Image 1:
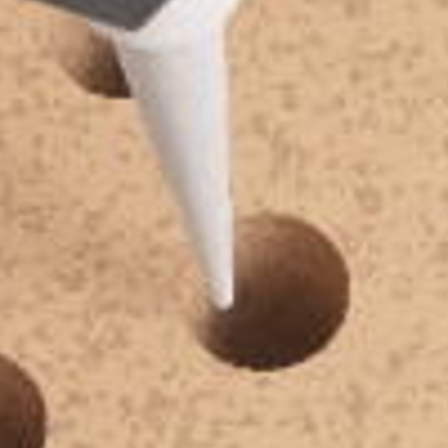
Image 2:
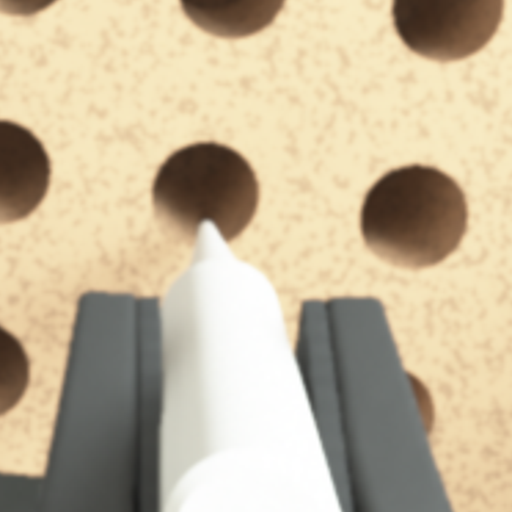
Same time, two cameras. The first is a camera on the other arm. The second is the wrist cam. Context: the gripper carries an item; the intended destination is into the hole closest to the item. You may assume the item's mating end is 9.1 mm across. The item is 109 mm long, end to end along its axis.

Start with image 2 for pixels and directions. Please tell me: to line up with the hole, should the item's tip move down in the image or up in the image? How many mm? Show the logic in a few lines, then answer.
Tip at x=206, y=228, hole at x=205, y=194
Gap along the axis ≈ 3.2 mm
Pushed straight in, it lands at x=204, y=223
Its miss has a component of 28.2 px down in the image
Scale that way ≈ 6.97 px/mm
Offset = 28.2 / 6.97 = 4.0 mm
Final answer: 4.0 mm up

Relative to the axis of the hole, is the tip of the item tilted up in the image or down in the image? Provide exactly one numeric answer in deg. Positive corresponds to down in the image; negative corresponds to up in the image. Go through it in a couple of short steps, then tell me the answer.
Tip at x=206, y=228
50 mm back along its center line: x=220, y=322
If it were straight, that would be at x=236, y=333
The difference has a component of 11.6 px up in the image
At about 8.97 px/mm, that's 11.6 / 8.97 = 1.3 mm
Its rear end leans asin(1.3 / 50) = 1° that way, so its tip points down in the image
Final answer: 1

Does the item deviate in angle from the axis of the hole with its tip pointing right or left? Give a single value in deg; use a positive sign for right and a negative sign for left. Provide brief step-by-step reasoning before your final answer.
Tip at x=206, y=228
50 mm back along its center line: x=220, y=322
If it were straight, that would be at x=236, y=333
The difference has a component of 16.8 px left
At about 9.32 px/mm, that's 16.8 / 9.32 = 1.8 mm
Its rear end leans asin(1.8 / 50) = 2° that way, so its tip points right
Final answer: 2
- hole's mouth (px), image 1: x=264, y=291
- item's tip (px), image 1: x=222, y=298
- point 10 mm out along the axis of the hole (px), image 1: x=254, y=239
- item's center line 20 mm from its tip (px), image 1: x=197, y=178
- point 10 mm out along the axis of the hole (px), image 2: x=210, y=210
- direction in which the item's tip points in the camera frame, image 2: [0.07, -0.20, 0.98]
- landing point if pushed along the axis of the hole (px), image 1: x=225, y=314
